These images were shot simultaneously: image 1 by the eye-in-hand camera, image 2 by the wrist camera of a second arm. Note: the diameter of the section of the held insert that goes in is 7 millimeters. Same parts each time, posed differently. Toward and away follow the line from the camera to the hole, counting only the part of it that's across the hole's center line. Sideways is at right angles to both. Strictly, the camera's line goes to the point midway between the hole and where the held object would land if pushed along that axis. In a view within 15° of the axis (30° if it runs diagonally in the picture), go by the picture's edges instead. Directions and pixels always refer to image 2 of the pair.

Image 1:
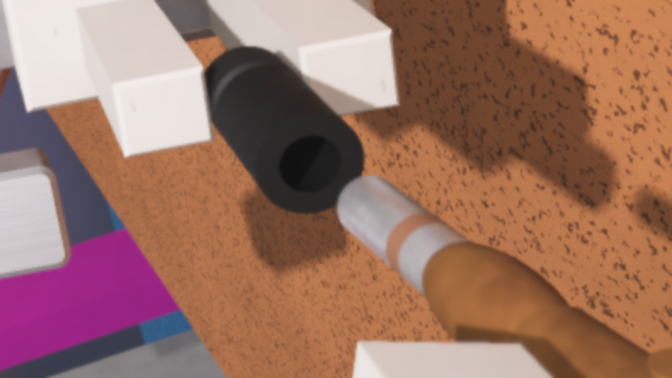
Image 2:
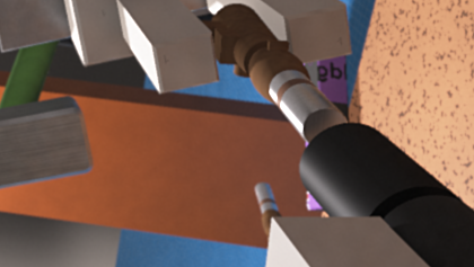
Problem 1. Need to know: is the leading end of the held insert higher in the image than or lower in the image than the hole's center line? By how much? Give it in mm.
1.6 mm higher

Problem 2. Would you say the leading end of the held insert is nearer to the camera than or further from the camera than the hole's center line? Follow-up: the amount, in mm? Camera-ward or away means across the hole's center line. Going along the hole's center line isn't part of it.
1.5 mm further
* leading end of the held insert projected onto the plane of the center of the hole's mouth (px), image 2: (361, 163)

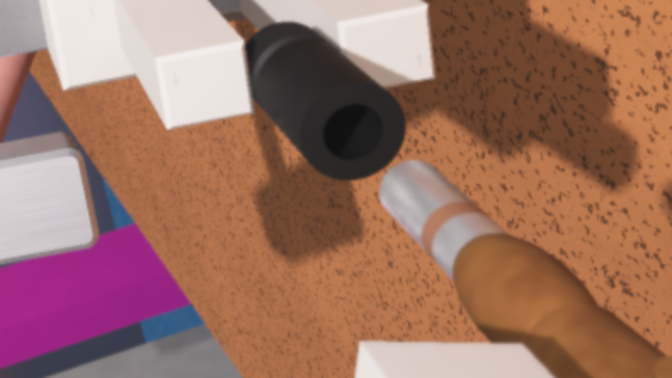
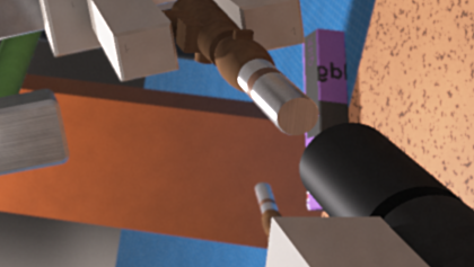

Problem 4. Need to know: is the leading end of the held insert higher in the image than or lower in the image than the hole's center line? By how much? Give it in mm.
0.0 mm

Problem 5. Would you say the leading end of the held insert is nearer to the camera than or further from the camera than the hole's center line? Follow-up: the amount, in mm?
0.0 mm
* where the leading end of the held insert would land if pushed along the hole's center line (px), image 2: (346, 164)

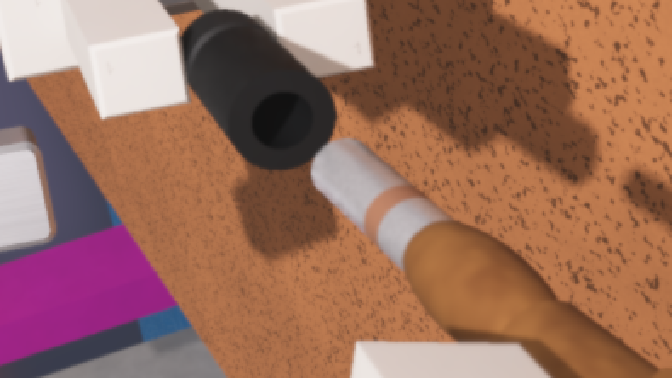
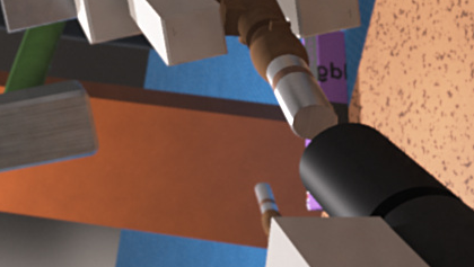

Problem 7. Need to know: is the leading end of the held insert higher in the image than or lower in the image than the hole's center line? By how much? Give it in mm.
1.2 mm higher

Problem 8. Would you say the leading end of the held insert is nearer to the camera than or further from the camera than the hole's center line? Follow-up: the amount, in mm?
1.2 mm further
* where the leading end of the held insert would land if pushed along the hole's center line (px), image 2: (358, 164)

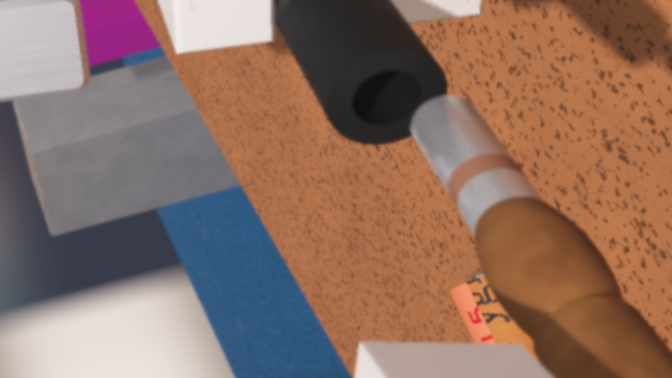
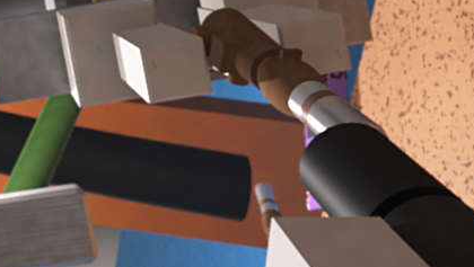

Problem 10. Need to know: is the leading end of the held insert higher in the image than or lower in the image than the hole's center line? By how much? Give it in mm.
3.9 mm higher

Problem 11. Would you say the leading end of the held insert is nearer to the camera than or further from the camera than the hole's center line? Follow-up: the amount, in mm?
2.7 mm further
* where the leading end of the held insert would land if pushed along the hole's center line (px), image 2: (379, 158)

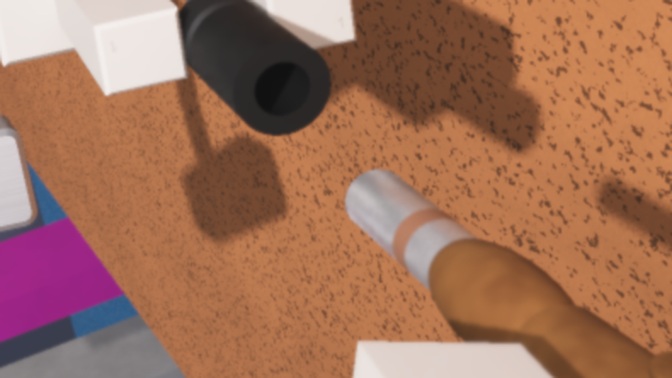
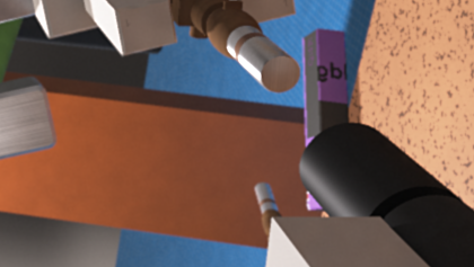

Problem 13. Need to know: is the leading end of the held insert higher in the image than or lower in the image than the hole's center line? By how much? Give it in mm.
3.0 mm higher
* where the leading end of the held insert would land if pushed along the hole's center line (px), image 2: (350, 138)
